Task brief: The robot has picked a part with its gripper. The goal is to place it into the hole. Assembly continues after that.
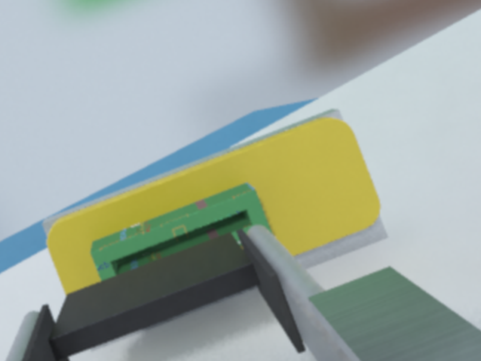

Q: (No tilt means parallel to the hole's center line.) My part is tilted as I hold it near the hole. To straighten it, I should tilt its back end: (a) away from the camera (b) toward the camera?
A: a

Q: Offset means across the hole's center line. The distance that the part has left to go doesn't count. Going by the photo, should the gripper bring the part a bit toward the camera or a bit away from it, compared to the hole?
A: A bit away from the camera, 6 mm.

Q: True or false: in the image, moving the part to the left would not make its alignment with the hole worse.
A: False

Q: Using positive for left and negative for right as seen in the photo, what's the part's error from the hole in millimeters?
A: +13 mm

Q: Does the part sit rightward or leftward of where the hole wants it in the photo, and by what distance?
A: Leftward, 13 mm
